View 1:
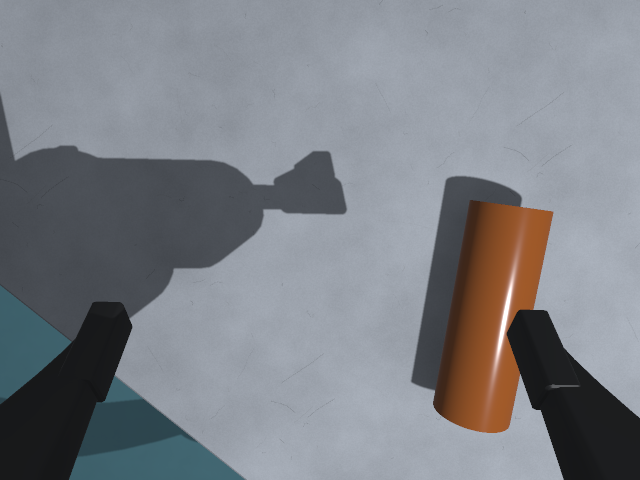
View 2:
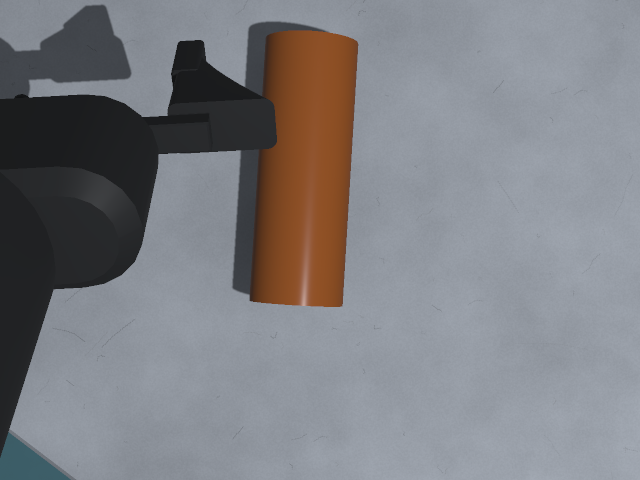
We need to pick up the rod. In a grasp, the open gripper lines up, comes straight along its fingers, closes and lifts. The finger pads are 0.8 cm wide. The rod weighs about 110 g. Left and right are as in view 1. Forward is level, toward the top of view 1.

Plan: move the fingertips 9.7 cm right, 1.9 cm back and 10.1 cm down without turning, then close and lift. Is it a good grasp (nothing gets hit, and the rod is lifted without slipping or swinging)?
Yes

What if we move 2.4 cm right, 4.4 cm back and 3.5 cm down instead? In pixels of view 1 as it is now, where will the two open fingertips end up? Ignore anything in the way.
(242, 405) and (529, 410)

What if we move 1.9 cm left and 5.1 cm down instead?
(134, 274) and (406, 279)

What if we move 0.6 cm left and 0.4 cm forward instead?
(106, 299) and (490, 306)

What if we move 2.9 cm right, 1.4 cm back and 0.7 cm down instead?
(243, 355) and (599, 362)

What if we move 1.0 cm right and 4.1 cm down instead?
(203, 280) and (491, 286)

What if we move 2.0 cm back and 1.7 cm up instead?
(105, 414) and (535, 421)
